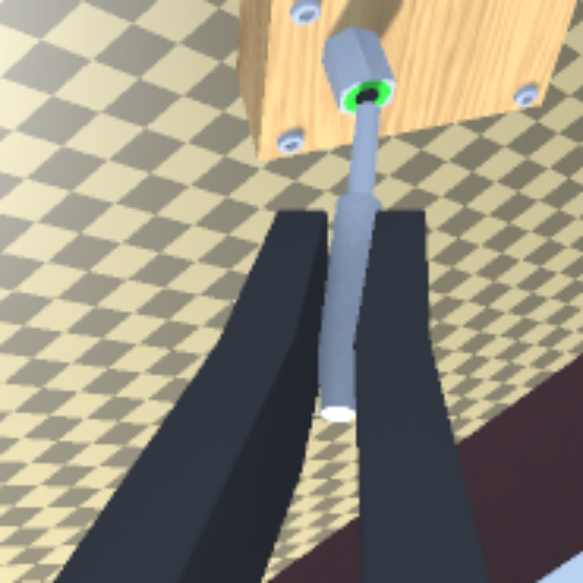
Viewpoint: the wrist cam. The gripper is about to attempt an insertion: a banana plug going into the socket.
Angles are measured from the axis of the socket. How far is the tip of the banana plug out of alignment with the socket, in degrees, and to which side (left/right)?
21 degrees, right
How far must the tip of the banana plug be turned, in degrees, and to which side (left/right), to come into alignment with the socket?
21 degrees, left
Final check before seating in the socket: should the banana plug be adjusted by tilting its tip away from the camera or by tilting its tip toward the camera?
It should be adjusted by tilting its tip 3° toward the camera.
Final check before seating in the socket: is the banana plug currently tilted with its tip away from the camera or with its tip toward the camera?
It is tilted with its tip 3° away from the camera.
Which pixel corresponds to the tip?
(369,106)
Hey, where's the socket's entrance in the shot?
(367,96)
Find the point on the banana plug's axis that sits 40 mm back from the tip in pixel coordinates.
(344,351)
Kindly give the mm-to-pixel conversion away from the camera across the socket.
3.5
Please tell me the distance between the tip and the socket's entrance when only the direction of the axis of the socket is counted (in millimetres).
2.3 mm
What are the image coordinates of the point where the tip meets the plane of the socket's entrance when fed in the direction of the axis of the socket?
(365,95)
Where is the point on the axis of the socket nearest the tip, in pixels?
(371,107)
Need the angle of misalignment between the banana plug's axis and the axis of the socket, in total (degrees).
21 degrees
